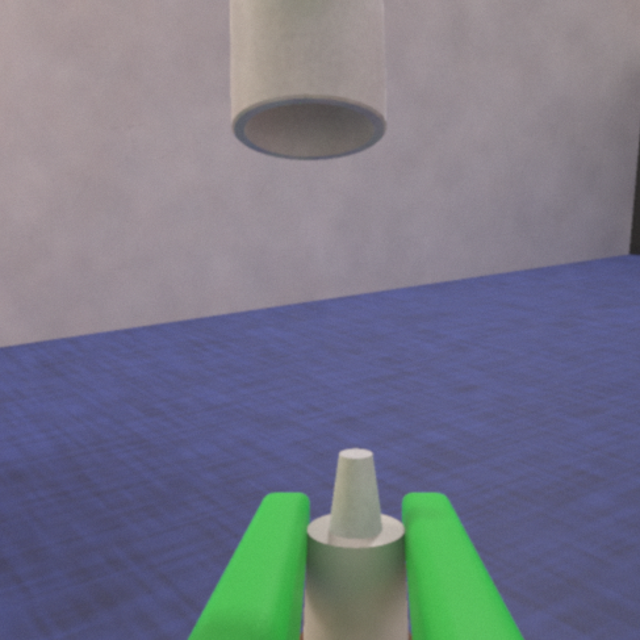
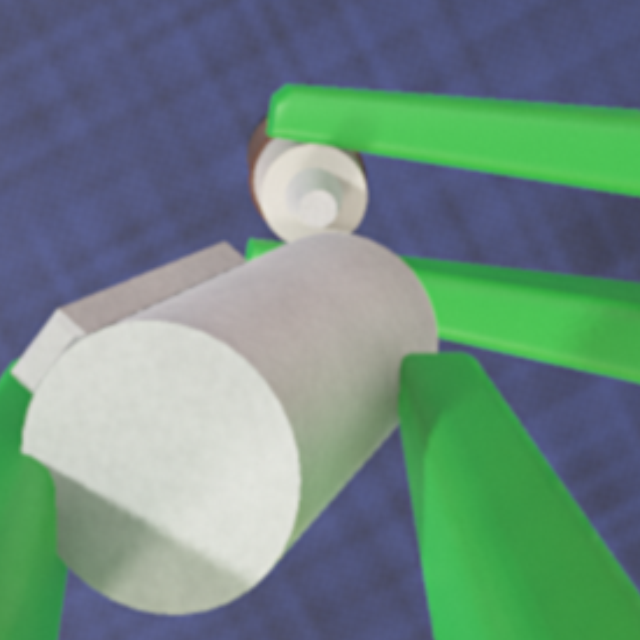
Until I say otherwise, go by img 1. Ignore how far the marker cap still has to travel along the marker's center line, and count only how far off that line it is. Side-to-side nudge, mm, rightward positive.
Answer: 6 mm

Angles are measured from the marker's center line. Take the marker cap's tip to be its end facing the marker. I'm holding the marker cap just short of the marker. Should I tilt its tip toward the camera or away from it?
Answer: Away from the camera.

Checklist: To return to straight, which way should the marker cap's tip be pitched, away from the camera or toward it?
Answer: The tip should be pitched 19° away from the camera.

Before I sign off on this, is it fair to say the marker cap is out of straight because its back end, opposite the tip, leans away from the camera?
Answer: Yes
